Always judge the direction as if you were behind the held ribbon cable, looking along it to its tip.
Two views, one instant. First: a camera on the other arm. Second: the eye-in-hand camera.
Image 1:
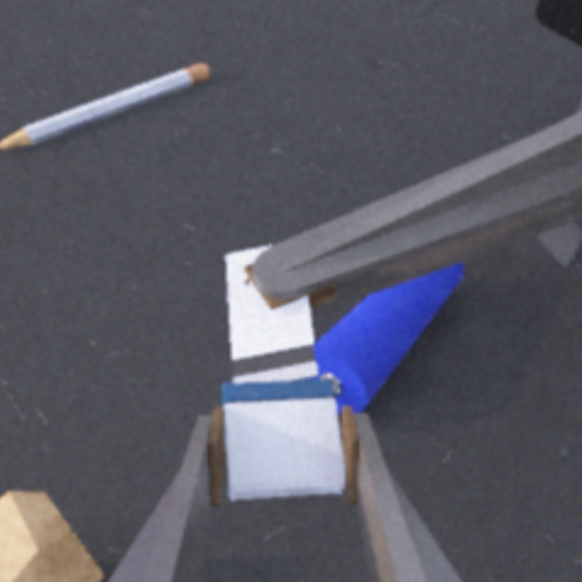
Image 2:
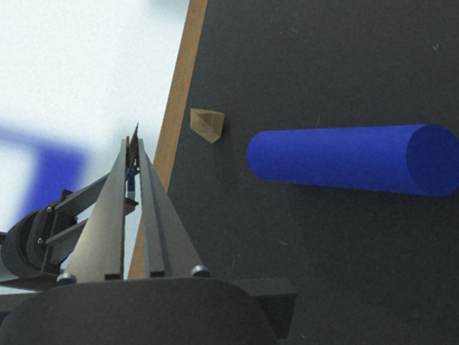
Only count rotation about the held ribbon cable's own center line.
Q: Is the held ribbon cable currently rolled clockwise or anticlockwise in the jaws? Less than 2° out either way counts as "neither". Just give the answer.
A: clockwise

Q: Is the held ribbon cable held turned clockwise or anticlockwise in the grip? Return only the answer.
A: clockwise
